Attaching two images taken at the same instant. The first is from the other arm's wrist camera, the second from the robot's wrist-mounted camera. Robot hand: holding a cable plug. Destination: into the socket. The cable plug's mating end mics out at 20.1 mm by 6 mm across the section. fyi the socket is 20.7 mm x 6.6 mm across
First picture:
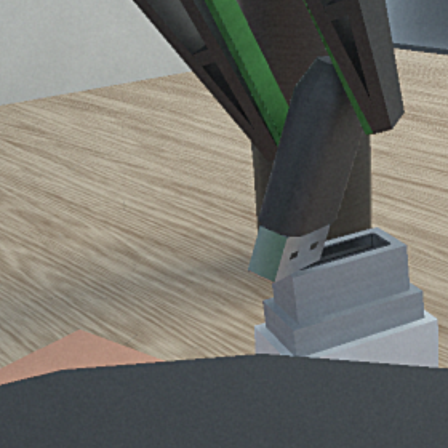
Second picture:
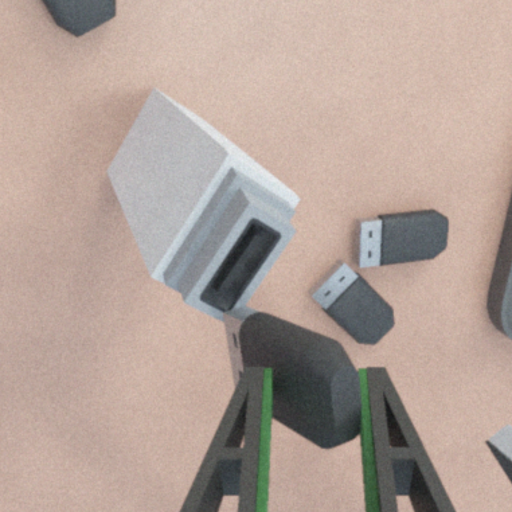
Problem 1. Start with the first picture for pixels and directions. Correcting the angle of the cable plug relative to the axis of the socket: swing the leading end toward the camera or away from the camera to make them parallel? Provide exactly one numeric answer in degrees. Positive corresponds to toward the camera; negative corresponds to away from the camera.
-2

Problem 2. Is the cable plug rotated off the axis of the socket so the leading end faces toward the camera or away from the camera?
toward

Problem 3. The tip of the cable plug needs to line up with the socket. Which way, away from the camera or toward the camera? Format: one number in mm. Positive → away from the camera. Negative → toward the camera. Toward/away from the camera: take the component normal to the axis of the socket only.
15.1

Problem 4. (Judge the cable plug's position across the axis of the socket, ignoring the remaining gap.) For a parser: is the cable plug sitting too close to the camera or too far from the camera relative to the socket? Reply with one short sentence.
It is too close to the camera.

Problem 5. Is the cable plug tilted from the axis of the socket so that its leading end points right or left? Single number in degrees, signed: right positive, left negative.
-21

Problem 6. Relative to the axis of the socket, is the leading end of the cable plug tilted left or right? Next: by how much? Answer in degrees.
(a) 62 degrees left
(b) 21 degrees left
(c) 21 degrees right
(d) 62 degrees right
b

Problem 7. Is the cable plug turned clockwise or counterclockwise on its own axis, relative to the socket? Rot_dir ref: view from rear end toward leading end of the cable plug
counterclockwise

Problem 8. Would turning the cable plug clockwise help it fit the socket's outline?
Yes.

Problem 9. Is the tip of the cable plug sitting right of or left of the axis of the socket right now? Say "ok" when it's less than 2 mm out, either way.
left

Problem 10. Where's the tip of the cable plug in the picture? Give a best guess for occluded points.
[284, 265]

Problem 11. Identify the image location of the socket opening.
[337, 251]

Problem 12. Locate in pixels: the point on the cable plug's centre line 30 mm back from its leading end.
[326, 122]

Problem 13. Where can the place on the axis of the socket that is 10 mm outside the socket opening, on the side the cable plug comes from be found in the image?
[333, 207]

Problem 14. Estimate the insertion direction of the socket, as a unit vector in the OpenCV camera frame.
[0.12, 0.93, 0.35]

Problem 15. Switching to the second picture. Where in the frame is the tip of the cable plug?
[240, 350]

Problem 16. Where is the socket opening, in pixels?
[240, 267]

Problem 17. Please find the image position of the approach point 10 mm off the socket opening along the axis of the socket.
[249, 286]

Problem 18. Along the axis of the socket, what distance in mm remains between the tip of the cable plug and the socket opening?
4.7 mm

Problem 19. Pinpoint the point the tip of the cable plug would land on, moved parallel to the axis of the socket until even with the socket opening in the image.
[236, 340]

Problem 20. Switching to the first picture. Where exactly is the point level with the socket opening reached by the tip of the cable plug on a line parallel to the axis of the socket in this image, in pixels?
[287, 286]
